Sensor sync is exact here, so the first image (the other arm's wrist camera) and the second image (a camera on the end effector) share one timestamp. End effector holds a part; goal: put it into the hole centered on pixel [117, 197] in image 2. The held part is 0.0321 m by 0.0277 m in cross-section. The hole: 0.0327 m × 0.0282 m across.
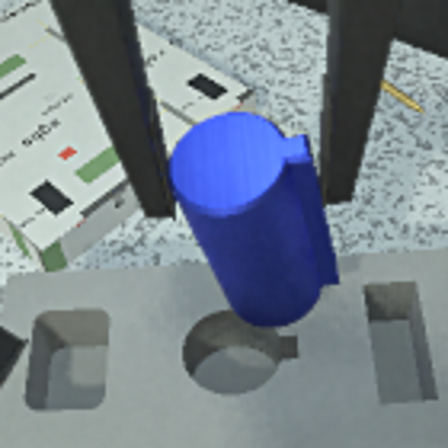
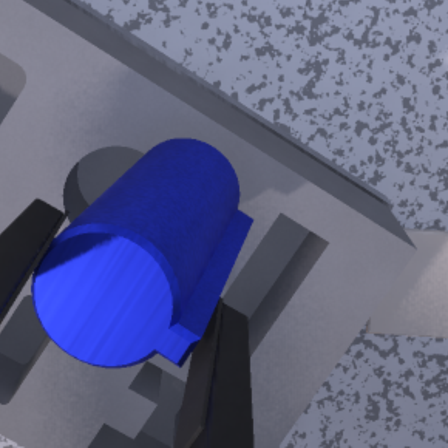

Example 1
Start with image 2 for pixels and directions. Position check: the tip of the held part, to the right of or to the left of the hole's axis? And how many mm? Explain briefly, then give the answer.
Tip at [187, 189], hole at [117, 197]
Gap along the axis ≈ 10.1 mm
Pushed straight in, it lands at [188, 178]
Its miss has a component of 63.6 px to the right
Scale that way ≈ 3.79 px/mm
Offset = 63.6 / 3.79 = 16.8 mm
Answer: Right, 16.8 mm
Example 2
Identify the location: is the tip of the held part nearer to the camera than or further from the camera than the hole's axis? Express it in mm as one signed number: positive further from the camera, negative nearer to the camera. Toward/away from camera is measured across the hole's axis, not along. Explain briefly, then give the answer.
Image 2: tip at [187, 189], hole at [117, 197]
Image 1: tip at [274, 284], hole at [232, 350]
Let g be the gap along the axis, d the offset away from image 2's camera, and s the offset to the right in image 2
s ≈ 16.8 mm
In image 2 it looks -8.2 mm out along the axis: 0.32 g + 0.94 d - 0.12 s = -8.2
In image 1 it looks 16.8 mm out along the axis: 0.51 g - 0.84 d + 0.19 s = 16.8
Solving: g = 10.2 mm, d = -10.0 mm
Answer: -10.0
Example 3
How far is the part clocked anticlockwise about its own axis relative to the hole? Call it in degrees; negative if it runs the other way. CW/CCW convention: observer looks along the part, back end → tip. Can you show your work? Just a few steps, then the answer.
Across its tip, its midline runs from [138, 157] to [236, 221]
Matched to the hole, that would run from [138, 156] to [235, 222]
So it's rolled about 1° anticlockwise
Answer: 1
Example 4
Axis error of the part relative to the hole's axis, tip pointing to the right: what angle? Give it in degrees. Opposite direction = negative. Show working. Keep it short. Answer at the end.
Tip at [187, 189]
50 mm back along its center line: [123, 272]
If it were straight, that would be at [176, 267]
The difference has a component of 49.5 px to the left
At about 5.27 px/mm, that's 49.5 / 5.27 = 9.4 mm
Its back end leans asin(9.4 / 50) = 11° that way, so its tip points to the right
Answer: 11
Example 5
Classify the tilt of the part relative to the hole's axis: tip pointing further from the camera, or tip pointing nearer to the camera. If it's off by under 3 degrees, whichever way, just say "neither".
Nearer
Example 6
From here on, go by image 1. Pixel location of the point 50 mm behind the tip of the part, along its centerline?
[237, 187]
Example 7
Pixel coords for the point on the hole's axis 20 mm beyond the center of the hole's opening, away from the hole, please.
[227, 311]
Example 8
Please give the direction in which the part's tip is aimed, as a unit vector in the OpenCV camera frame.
[0.17, 0.51, 0.84]
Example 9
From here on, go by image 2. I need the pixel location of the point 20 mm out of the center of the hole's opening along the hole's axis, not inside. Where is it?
[106, 223]
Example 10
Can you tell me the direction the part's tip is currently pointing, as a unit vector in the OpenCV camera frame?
[0.13, -0.18, 0.98]
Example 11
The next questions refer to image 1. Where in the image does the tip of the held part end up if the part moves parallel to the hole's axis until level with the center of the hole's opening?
[275, 304]
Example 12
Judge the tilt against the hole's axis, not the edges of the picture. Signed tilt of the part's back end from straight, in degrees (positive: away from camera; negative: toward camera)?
-8°
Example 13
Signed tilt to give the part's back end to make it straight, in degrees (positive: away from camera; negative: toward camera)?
+8°
